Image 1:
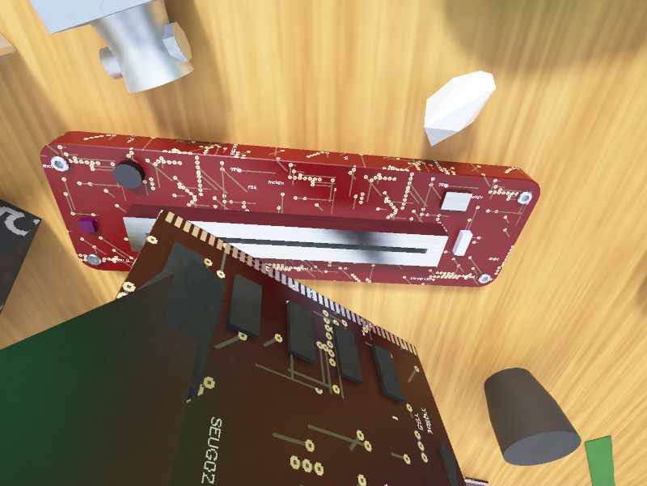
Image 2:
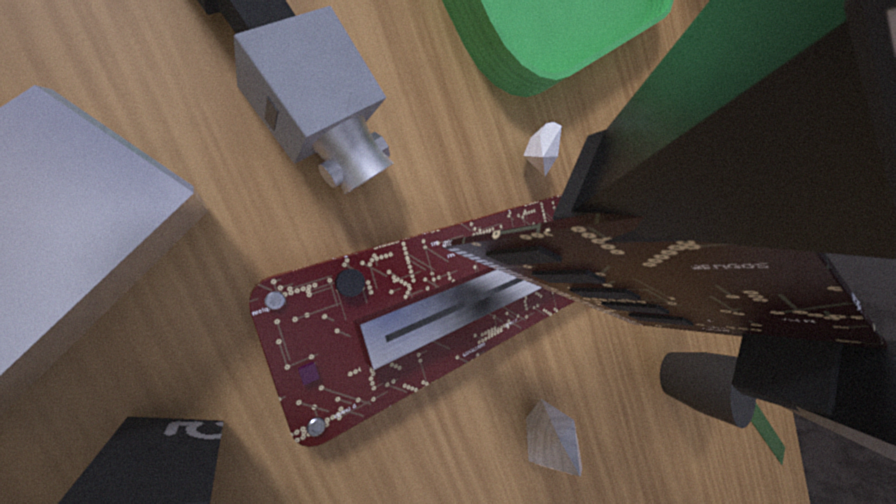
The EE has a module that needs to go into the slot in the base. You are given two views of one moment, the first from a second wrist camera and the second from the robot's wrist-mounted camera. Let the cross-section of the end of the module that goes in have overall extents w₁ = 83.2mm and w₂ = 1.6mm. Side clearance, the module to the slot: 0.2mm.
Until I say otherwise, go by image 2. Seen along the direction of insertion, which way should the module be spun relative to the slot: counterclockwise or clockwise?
It should be spun counterclockwise.

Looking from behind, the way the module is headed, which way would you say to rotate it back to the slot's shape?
Counterclockwise.

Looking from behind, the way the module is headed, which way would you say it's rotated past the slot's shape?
Clockwise.

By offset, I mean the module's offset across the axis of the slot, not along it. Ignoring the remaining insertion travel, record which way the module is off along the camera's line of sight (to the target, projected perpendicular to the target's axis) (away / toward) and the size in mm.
Away, 6.2 mm

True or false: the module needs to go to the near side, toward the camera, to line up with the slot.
True

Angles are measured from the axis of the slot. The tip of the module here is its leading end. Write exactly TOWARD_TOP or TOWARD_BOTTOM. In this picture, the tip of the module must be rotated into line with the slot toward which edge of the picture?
TOWARD_TOP

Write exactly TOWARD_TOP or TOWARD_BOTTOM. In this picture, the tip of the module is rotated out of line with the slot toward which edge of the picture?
TOWARD_BOTTOM

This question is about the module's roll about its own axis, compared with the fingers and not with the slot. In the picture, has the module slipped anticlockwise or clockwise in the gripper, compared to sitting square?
anticlockwise

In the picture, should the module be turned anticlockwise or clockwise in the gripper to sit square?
clockwise

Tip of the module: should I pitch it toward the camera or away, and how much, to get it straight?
Away, 2°

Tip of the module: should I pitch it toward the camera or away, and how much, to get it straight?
Away, 2°
